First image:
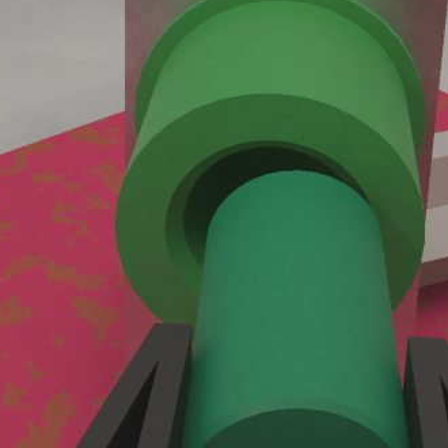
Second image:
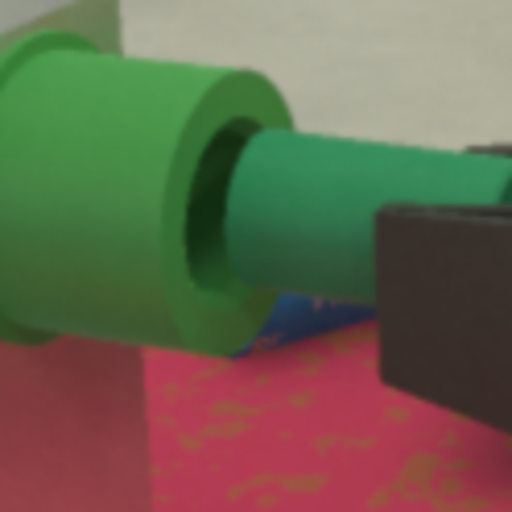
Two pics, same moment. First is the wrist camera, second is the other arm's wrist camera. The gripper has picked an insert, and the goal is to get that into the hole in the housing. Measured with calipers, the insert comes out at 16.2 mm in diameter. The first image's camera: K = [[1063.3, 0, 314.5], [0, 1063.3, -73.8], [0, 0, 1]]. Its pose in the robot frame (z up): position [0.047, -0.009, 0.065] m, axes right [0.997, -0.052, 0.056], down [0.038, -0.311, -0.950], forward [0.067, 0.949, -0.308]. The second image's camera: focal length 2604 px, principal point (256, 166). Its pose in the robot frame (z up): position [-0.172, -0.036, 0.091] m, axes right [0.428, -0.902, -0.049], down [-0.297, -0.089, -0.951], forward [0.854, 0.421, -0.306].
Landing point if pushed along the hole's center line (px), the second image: (245, 205)
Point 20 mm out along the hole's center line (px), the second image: (412, 237)
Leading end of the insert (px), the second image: (262, 208)
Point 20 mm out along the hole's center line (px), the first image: (256, 386)
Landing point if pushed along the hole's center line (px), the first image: (294, 234)
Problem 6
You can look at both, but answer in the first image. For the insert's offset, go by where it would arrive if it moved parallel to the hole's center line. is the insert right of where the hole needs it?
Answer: yes
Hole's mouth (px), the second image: (234, 213)
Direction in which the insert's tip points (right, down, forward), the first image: [-0.02, -0.33, 0.94]
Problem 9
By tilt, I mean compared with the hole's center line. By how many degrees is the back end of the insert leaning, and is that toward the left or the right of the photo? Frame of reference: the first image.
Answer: 2°, toward the right.
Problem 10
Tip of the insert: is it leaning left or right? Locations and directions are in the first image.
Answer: Left.
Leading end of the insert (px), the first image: (294, 246)
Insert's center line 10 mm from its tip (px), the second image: (351, 220)
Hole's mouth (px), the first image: (269, 233)
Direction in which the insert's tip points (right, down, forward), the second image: [-0.89, -0.12, 0.44]
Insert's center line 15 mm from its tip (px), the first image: (294, 363)
